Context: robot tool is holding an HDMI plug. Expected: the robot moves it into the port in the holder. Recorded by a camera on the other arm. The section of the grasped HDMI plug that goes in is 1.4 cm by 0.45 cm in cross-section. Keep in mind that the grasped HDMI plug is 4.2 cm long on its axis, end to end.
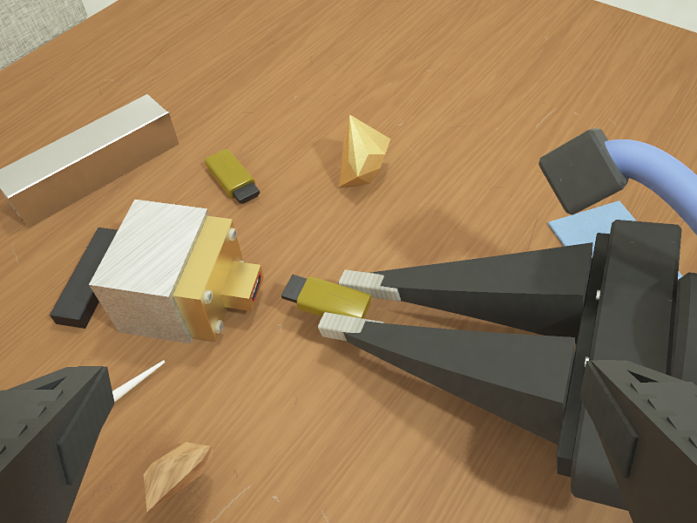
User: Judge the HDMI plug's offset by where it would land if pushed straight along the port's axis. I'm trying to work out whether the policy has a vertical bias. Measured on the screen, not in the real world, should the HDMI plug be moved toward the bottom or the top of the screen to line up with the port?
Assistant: Bottom

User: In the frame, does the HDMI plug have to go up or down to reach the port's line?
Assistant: It has to go down in the frame.

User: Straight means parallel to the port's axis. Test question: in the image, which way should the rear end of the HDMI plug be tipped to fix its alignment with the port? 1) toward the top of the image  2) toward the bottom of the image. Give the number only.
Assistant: 1

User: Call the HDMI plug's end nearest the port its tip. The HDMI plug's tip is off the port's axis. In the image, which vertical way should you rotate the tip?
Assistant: Down

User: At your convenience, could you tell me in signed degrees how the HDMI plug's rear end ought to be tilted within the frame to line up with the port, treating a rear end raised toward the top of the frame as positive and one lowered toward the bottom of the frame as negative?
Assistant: +9°

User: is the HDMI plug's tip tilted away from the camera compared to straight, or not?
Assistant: yes

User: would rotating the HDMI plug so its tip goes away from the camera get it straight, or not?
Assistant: no

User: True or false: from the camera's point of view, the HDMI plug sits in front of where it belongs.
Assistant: True

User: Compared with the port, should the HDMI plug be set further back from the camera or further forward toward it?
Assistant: Further back
